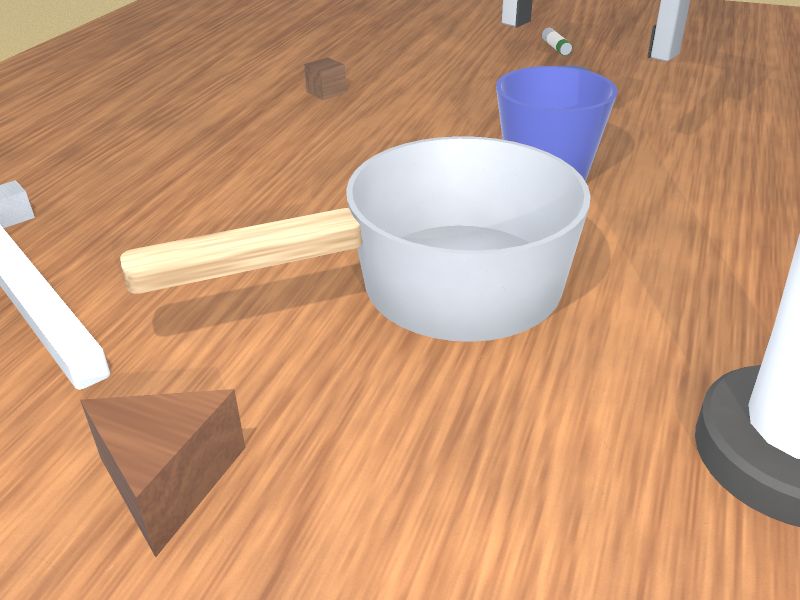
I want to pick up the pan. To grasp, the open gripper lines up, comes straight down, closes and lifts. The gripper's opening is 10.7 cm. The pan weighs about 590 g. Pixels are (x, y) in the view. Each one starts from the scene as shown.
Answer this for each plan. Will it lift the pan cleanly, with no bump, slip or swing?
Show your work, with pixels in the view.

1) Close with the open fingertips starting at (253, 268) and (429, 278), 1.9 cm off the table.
Way in: clear.
The fingers overlap it by 4.6 cm from their tips.
Width at the pads: 2.5 cm
Once gripped, the pads press on it about 10° from head-on.
Weight: about 590 g
Center of mass: (452, 248), 6.4 cm horizontally from the middle of where it's gripped
That's more twist than the pads can resist.
Answer: No

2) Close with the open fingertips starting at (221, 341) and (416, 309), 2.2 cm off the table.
Way in: a finger hits the pan at (418, 247).
Answer: No
